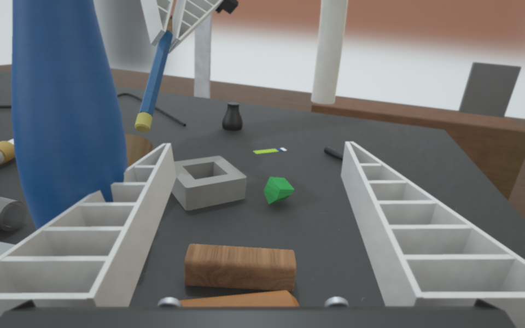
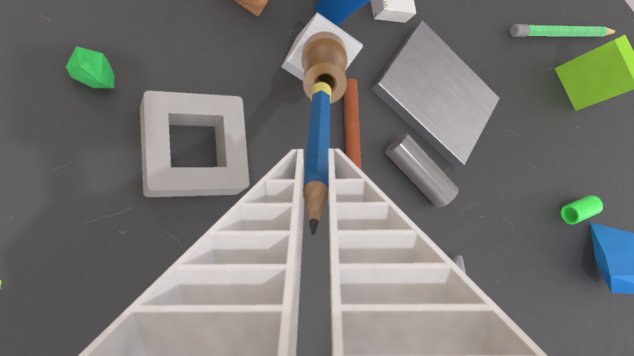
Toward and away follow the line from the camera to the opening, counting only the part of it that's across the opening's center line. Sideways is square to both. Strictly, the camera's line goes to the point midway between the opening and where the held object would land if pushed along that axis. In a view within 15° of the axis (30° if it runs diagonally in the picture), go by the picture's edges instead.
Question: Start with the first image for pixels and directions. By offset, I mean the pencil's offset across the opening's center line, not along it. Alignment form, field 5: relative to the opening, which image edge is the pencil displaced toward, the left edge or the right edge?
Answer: Right edge
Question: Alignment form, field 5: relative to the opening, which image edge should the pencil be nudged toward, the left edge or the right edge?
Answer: Left edge
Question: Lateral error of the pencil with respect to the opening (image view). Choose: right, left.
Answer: Right
